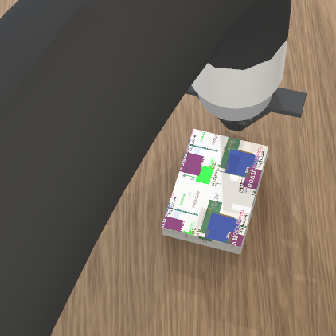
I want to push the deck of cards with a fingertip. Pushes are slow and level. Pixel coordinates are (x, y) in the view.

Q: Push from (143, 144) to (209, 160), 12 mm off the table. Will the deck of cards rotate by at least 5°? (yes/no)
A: yes
